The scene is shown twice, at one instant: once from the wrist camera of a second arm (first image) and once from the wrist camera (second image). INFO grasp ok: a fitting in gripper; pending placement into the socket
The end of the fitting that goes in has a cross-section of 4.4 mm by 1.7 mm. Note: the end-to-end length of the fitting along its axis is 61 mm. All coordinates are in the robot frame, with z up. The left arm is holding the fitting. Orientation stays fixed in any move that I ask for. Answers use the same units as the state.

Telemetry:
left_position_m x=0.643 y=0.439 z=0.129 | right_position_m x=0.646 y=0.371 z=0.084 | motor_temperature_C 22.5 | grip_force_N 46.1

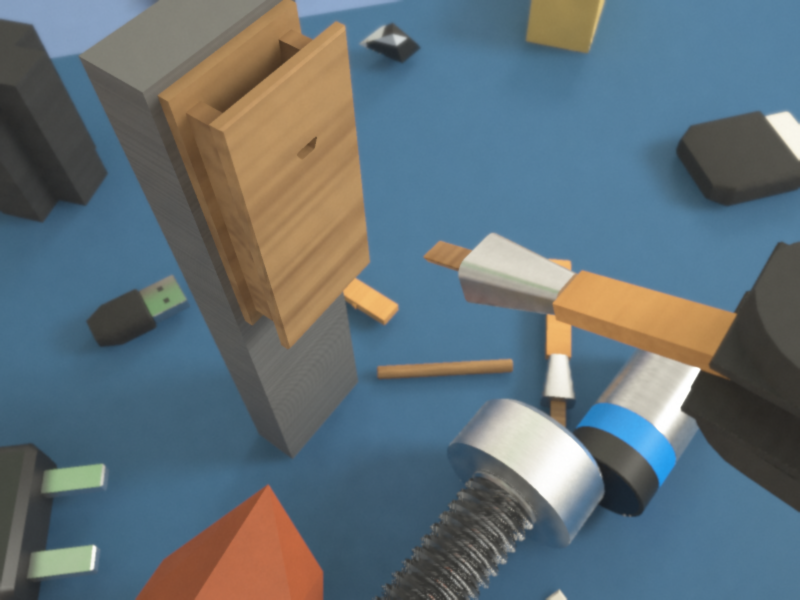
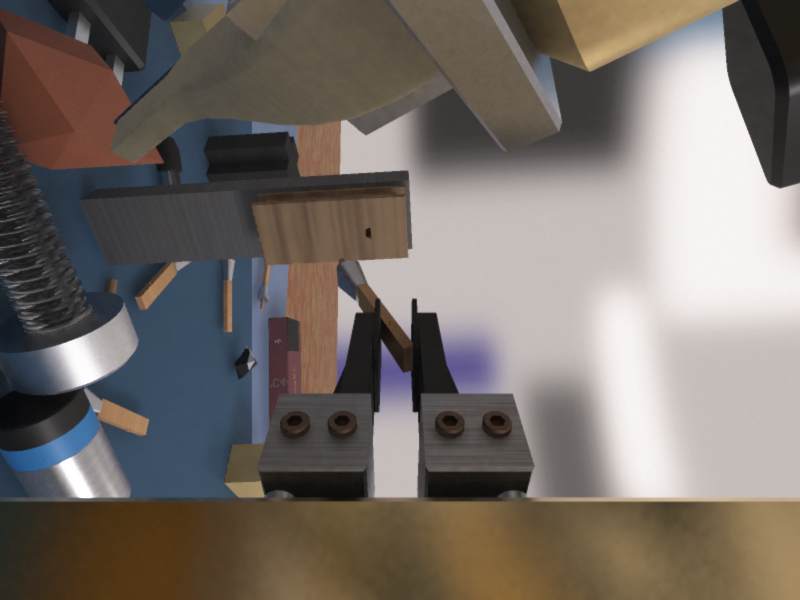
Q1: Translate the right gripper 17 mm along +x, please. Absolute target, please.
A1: x=0.663 y=0.371 z=0.084
